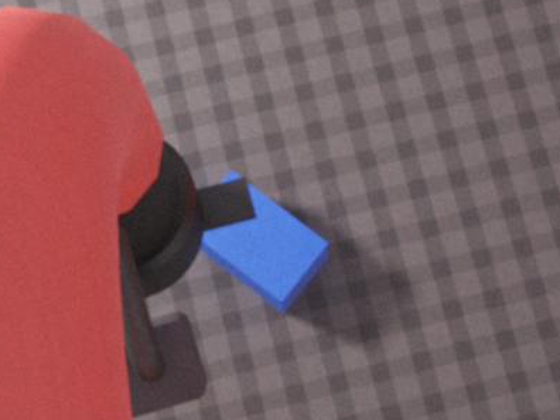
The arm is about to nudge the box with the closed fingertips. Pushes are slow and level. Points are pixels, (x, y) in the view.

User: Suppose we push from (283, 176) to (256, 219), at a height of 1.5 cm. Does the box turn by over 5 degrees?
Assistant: Yes

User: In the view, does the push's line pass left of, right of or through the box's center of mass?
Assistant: Left of it

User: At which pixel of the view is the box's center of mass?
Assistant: (257, 243)
